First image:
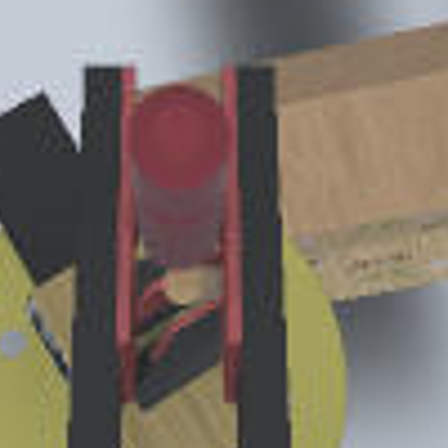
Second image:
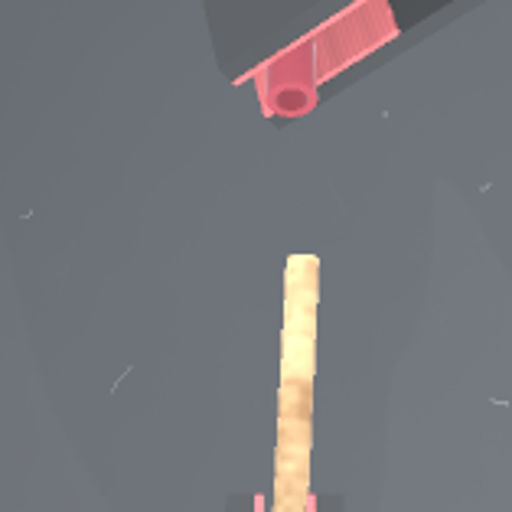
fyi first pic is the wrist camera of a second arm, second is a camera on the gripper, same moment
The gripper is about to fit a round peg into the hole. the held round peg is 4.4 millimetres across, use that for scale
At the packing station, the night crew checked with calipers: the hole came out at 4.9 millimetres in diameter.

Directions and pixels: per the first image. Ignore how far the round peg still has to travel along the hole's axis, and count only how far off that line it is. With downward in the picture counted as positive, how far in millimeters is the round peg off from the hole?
+1.1 mm

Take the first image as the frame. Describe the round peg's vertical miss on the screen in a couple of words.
Too far down

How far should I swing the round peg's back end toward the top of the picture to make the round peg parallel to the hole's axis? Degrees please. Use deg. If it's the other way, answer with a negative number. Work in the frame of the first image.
-8
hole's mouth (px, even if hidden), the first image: [179, 230]
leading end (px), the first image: [182, 284]
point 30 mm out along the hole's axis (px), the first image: [178, 276]
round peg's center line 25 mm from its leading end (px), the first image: [202, 283]
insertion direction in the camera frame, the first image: [0.00, -0.41, -0.91]
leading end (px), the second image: [302, 260]
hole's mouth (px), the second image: [291, 100]
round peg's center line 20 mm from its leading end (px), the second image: [295, 401]
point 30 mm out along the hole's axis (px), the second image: [294, 271]
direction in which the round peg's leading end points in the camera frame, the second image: [0.06, -0.95, 0.32]
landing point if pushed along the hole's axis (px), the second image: [299, 99]
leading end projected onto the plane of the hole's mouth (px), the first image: [183, 241]

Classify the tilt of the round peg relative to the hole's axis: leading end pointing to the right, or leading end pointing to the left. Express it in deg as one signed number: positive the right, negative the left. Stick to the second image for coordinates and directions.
4

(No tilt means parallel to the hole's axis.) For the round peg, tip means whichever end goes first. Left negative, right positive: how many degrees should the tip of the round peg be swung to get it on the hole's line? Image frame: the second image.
-4°
